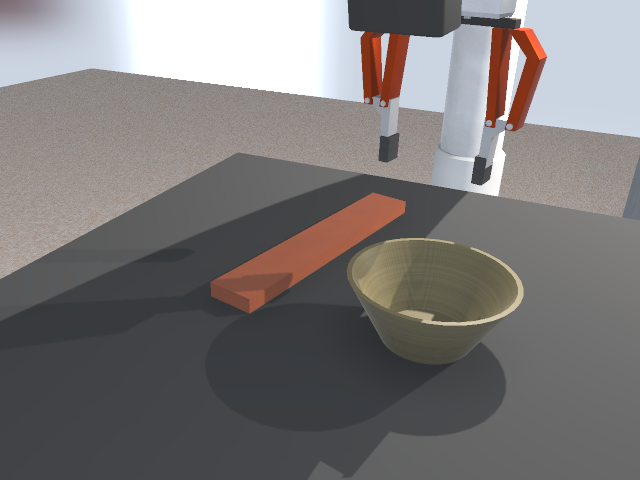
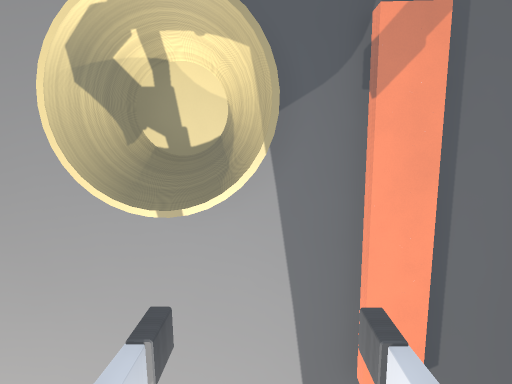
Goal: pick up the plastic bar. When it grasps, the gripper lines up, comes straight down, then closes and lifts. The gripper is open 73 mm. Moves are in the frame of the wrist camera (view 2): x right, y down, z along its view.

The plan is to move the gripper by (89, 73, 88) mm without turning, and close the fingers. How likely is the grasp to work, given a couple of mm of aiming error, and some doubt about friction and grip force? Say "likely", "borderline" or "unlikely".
borderline
